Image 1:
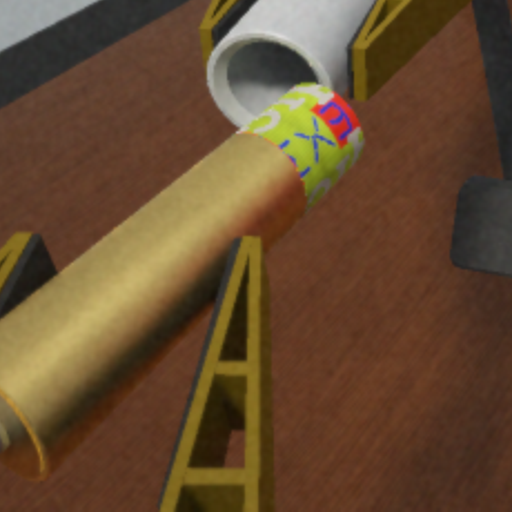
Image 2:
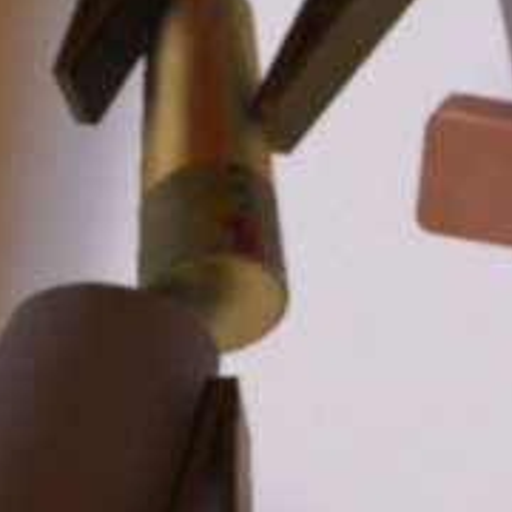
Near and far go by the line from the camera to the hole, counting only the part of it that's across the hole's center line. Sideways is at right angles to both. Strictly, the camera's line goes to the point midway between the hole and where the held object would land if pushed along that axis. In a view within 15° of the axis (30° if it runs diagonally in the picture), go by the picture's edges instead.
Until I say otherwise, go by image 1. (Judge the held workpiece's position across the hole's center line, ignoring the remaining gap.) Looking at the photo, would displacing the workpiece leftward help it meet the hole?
Yes
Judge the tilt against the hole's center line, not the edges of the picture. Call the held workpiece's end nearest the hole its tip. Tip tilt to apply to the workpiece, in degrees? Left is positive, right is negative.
+14°
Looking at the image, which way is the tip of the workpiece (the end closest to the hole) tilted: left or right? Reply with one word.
right
